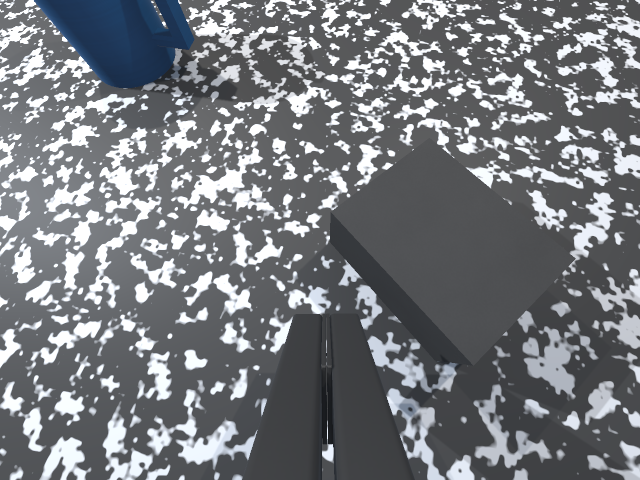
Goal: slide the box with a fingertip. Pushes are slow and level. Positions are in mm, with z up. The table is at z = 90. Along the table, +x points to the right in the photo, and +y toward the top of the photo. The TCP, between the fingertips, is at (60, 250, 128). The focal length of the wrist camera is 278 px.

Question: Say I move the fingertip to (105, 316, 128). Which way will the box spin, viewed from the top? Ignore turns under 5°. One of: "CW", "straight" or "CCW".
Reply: CW

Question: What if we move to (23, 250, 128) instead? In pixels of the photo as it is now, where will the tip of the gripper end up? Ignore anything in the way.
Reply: (242, 339)

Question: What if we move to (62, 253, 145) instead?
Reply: (332, 330)

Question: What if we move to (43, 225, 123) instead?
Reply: (287, 401)

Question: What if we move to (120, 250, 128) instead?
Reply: (465, 339)
